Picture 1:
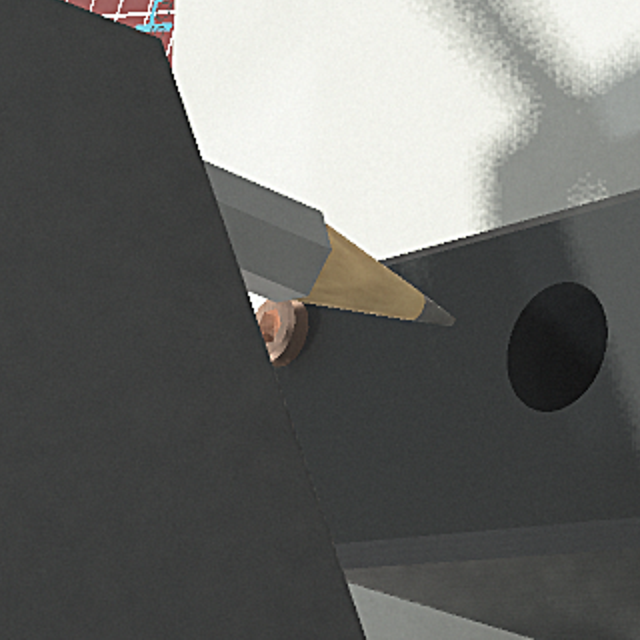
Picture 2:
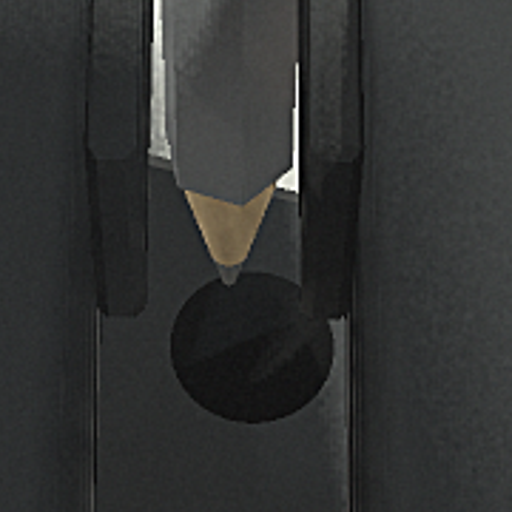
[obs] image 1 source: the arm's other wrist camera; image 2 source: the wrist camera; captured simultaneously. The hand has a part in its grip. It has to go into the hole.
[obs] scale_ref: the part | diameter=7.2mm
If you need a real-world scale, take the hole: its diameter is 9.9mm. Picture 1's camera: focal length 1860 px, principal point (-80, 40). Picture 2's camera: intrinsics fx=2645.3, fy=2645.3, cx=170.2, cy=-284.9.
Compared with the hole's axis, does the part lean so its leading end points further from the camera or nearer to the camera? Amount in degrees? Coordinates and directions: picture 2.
Nearer, 2°
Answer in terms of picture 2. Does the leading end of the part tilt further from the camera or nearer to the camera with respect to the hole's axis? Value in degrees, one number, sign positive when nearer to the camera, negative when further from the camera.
2
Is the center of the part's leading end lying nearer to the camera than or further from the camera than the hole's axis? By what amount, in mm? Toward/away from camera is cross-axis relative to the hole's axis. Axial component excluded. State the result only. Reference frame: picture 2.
Nearer, 0.2 mm
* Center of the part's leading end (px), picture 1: (451, 321)
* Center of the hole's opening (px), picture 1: (555, 346)
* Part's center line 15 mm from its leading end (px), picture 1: (287, 252)
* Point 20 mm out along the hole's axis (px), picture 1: (344, 265)
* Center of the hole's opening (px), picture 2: (251, 345)
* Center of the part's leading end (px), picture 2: (229, 279)
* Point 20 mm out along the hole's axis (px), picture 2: (255, 181)
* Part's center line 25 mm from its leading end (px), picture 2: (228, 31)
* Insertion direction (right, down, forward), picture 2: [0.01, 0.63, 0.77]
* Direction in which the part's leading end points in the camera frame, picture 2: [0.02, 0.66, 0.75]
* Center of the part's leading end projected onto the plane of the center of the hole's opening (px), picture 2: (228, 348)
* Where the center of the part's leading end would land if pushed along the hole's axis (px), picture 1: (542, 356)
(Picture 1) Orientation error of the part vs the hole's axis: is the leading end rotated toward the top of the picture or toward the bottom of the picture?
Down
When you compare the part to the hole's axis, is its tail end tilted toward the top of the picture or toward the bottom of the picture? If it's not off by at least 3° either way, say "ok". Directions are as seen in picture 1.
ok
